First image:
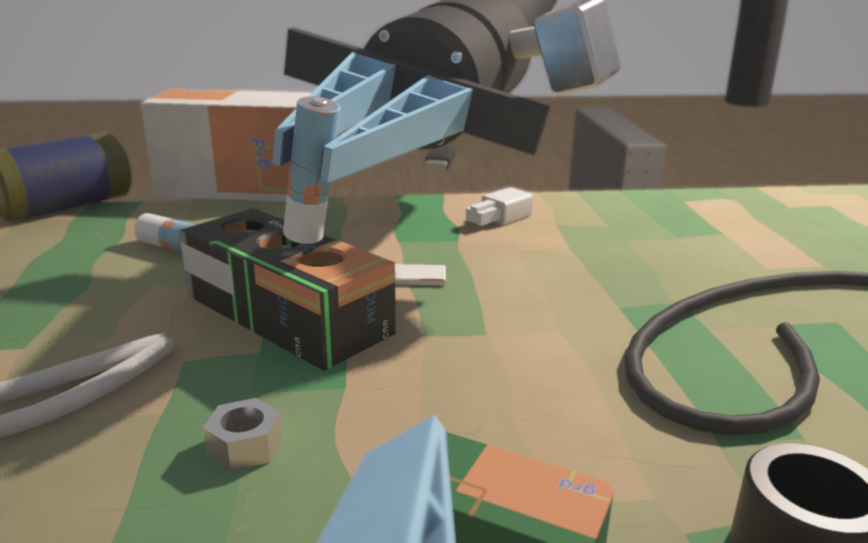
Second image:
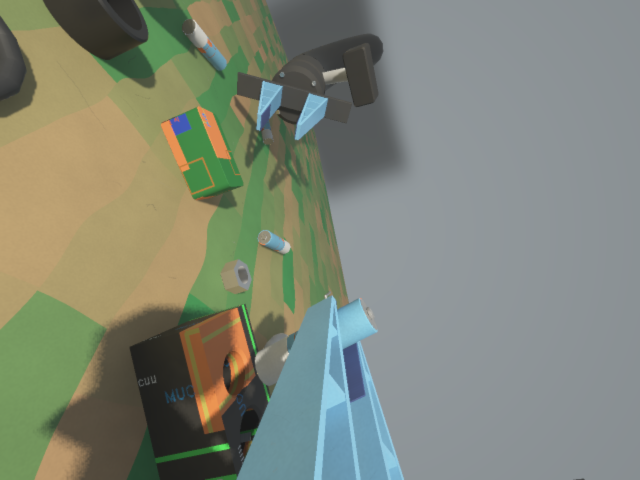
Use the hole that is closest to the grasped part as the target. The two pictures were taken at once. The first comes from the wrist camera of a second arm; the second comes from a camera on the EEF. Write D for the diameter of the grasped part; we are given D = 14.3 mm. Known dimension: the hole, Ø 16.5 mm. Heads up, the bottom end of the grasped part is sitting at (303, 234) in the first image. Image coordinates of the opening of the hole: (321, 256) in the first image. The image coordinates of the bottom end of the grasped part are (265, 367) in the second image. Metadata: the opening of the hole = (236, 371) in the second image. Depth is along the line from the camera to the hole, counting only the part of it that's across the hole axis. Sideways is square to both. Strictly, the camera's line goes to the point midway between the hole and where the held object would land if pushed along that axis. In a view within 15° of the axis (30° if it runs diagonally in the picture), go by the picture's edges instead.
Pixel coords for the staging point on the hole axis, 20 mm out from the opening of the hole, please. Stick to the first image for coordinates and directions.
(318, 205)

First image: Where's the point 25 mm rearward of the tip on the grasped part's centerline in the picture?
(310, 172)

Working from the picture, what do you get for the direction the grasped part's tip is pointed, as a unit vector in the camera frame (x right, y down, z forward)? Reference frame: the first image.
[-0.20, 0.84, 0.51]

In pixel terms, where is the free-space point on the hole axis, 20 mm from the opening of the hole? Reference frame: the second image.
(281, 360)

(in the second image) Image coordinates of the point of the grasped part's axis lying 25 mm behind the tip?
(315, 341)

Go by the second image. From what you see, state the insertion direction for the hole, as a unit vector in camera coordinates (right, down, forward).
[-0.94, 0.30, 0.15]

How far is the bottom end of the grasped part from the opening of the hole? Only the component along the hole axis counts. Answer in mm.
9.6 mm

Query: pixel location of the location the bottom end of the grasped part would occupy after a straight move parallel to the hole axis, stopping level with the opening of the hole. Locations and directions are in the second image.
(245, 372)

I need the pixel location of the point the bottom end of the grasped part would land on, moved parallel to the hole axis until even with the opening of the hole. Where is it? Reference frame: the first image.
(304, 258)

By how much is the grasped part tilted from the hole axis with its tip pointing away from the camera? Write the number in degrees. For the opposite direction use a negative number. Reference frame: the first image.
+8.8

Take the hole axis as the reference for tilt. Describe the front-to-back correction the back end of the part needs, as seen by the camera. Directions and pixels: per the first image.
Leaning away from the camera

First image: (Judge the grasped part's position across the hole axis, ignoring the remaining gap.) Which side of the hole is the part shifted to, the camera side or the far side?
The camera side, 0.9 mm.

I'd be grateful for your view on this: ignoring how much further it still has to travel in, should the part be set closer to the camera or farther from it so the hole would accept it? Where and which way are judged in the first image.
farther
